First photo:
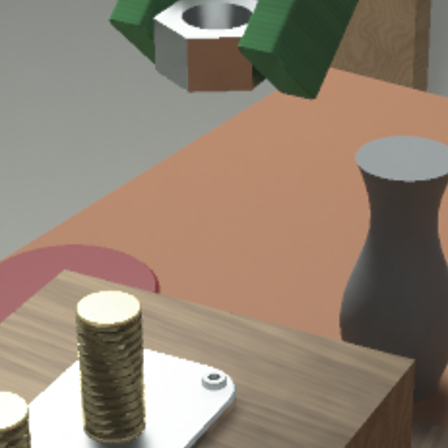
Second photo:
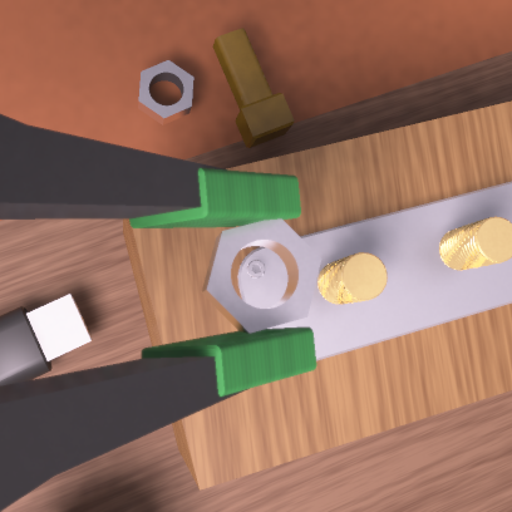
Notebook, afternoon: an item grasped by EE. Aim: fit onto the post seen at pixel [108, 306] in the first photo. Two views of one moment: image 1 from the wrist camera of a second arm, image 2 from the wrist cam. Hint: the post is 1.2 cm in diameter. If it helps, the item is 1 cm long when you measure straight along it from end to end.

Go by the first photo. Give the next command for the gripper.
Move the item 21 mm left and 25 mm toward the camera. Then slide it straight on.
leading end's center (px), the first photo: (218, 70)
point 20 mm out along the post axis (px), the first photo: (103, 205)
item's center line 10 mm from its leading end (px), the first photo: (217, 17)
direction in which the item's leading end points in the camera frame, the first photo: [0.02, 0.86, 0.51]
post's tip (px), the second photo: (365, 276)
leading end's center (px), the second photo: (256, 278)
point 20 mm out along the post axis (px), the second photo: (391, 269)
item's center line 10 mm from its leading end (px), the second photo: (264, 274)
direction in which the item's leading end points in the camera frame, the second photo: [-0.17, 0.15, 0.97]
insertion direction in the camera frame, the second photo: [-0.17, 0.15, 0.97]
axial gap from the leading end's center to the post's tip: 33 mm
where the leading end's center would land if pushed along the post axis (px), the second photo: (233, 288)
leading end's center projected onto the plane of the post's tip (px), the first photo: (220, 235)
